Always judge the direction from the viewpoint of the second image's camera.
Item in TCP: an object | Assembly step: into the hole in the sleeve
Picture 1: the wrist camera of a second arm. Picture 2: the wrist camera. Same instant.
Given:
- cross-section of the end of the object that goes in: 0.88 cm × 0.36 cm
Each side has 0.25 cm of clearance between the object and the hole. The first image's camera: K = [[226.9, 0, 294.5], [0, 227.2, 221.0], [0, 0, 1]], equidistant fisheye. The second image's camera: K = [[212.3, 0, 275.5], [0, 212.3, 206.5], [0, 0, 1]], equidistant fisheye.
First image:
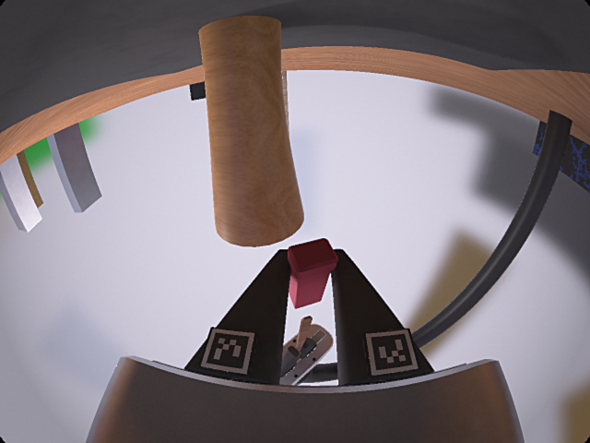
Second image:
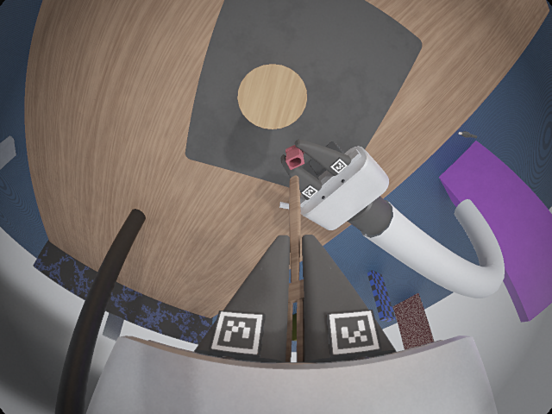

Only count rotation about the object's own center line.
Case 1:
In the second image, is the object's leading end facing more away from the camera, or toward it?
Away

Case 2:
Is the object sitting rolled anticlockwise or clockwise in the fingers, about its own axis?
Anticlockwise

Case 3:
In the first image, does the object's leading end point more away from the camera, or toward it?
Toward
